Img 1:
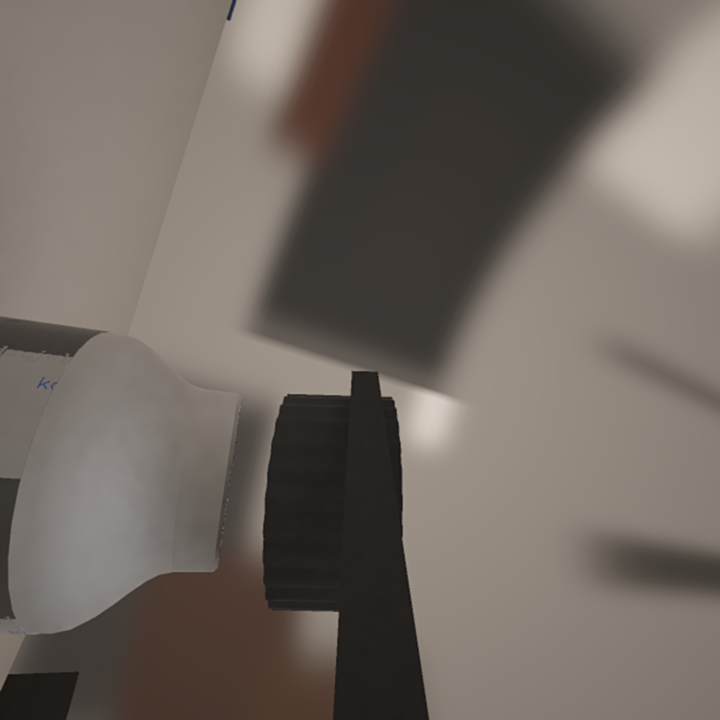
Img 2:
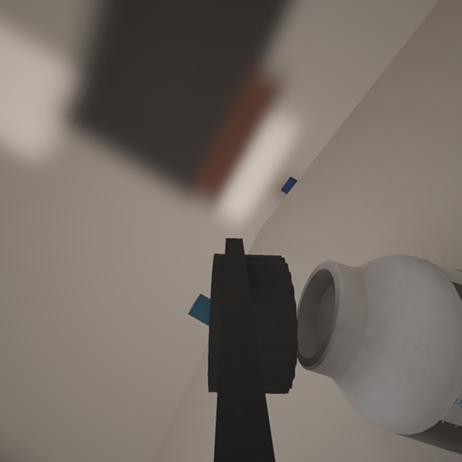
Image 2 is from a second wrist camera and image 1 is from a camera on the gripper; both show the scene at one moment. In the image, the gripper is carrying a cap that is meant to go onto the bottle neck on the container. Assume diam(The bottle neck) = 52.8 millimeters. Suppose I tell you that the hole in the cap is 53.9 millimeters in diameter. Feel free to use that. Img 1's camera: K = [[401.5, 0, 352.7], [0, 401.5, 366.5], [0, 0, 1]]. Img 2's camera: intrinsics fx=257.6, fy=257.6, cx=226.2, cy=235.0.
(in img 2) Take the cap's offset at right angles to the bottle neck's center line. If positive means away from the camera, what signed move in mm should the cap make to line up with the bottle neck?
+4 mm
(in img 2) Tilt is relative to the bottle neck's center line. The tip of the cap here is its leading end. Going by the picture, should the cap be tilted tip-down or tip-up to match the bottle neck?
tip-down
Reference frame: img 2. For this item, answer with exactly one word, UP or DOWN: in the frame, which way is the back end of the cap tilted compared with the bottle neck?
DOWN
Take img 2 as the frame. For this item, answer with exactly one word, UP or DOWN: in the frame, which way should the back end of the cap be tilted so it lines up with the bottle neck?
UP
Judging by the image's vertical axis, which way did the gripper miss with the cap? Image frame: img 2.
Down
